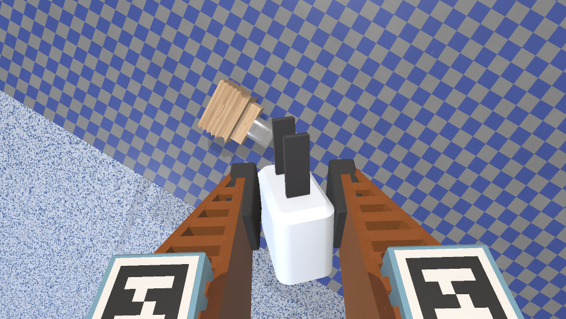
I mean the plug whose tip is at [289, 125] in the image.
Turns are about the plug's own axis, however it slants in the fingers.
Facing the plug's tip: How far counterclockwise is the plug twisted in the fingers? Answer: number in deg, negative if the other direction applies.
+14.4
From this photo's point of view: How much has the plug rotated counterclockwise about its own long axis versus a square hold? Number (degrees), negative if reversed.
+14.4
